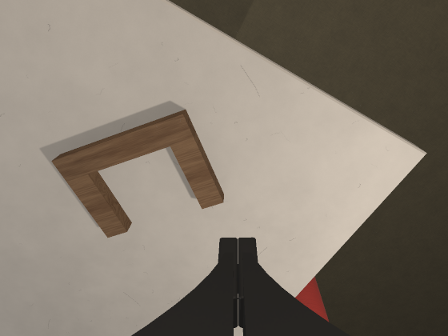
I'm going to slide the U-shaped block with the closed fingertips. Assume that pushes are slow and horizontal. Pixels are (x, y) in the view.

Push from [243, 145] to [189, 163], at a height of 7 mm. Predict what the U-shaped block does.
It slides along with almost no turn.
